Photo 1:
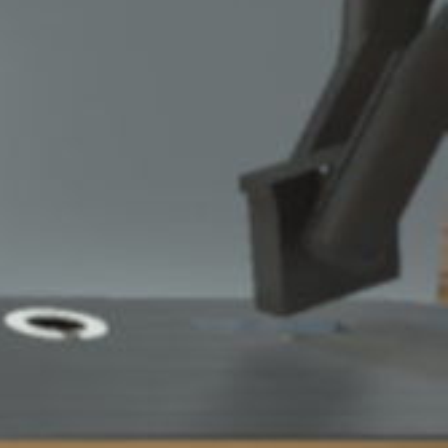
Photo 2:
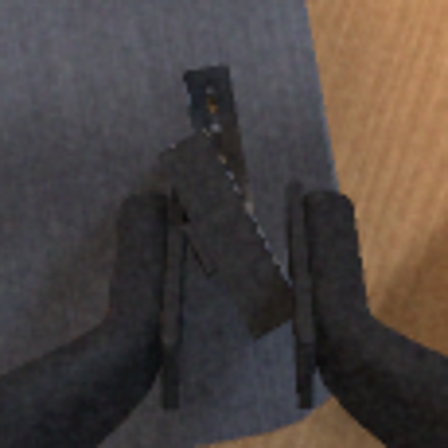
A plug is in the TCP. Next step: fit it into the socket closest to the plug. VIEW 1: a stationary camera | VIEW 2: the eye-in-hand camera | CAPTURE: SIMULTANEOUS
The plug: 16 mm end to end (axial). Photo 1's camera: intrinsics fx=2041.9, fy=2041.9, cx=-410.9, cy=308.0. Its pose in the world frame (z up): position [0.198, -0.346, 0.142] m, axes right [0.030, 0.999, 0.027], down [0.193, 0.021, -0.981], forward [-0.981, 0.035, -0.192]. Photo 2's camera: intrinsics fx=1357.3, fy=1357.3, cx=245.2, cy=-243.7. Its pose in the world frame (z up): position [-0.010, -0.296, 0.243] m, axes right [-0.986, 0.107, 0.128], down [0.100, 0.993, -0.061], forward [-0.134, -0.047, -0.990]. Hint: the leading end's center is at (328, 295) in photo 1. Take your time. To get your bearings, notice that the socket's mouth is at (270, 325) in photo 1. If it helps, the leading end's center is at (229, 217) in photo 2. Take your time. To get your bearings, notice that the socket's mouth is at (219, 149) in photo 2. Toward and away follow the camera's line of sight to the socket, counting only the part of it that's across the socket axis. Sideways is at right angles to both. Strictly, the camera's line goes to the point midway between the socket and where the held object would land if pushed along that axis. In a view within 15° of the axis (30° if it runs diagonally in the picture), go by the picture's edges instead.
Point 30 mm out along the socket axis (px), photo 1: (306, 57)
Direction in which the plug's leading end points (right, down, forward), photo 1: [0.16, 0.94, 0.29]
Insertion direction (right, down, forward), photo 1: [-0.04, 0.96, 0.27]
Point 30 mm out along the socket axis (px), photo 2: (229, 236)
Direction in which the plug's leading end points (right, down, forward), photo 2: [-0.01, 0.24, 0.97]
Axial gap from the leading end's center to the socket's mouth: 3.6 mm
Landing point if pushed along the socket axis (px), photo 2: (228, 207)
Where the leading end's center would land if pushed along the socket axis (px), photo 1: (324, 326)
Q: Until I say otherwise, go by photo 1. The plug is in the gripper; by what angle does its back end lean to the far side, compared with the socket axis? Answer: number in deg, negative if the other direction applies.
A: -5
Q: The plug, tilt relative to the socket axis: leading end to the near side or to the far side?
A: Far side
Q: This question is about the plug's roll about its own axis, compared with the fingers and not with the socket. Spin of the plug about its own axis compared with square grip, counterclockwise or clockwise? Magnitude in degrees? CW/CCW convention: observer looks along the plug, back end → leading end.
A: Counterclockwise, 29 deg
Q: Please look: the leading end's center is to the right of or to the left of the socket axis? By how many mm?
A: Right, 5.6 mm
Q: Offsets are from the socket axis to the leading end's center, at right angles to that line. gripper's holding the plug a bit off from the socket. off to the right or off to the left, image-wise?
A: to the right
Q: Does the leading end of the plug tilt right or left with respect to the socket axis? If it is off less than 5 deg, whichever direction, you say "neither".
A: Right
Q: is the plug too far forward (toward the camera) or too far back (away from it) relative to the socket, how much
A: too far back, 2.5 mm
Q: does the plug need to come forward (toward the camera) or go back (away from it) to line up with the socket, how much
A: forward, 2.5 mm
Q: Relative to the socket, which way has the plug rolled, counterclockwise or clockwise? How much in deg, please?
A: Counterclockwise, 19 deg
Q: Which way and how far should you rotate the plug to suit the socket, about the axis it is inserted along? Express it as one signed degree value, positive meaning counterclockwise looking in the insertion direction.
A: -19°
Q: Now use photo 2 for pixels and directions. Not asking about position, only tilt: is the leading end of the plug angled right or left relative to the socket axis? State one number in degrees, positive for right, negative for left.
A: +2
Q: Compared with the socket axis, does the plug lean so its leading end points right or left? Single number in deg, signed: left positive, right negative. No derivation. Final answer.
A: -2
